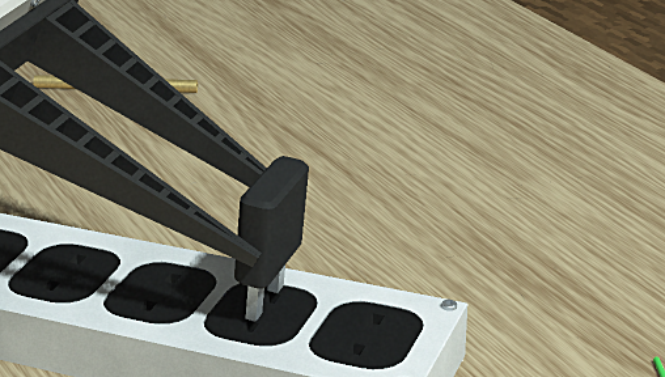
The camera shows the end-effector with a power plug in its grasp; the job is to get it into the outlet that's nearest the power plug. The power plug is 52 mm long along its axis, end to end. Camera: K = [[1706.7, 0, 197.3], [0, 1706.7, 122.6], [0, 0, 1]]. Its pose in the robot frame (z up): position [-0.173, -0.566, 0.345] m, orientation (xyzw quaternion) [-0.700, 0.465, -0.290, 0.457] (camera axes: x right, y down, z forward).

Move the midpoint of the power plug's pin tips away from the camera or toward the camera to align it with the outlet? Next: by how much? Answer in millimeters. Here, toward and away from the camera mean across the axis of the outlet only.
4 mm toward
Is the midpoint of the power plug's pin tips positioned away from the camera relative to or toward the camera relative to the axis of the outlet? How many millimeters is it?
4 mm away
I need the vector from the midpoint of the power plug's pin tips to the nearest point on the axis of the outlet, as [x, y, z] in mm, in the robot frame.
[-4.2, -0.2, 0.0]
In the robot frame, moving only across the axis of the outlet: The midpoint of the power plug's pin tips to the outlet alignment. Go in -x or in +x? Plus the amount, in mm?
4 mm -x
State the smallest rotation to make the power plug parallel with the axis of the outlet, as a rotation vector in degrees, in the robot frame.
[-5, 0, 0]
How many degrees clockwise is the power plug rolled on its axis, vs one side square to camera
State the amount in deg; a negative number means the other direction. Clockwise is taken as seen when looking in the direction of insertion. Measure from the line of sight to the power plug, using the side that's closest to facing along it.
19
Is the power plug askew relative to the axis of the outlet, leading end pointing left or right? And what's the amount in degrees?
4° left
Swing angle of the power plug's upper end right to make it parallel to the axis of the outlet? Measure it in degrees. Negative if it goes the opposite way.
-4
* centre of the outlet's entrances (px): (261, 312)
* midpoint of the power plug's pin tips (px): (264, 302)
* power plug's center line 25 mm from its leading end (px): (269, 244)
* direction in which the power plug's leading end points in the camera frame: [-0.06, 0.90, 0.44]
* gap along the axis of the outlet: 2 mm
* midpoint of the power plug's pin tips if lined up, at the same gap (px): (261, 308)
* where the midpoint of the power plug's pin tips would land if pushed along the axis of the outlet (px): (264, 306)
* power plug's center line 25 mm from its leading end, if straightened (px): (264, 243)
